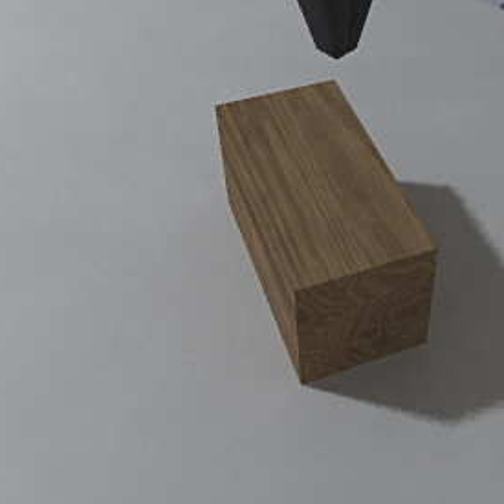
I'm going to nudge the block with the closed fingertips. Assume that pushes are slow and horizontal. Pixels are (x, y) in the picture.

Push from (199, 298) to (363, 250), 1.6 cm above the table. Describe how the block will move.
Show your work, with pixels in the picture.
In the picture, it goes mostly right.
The center of mass is at (318, 221). Projected to the push's height, it's at (319, 241).
The push's line passes below the center of mass.
Pushing right, below the center of mass, turns it counterclockwise.
Answer: It slides, and turns counterclockwise by about 45° (seen from above).
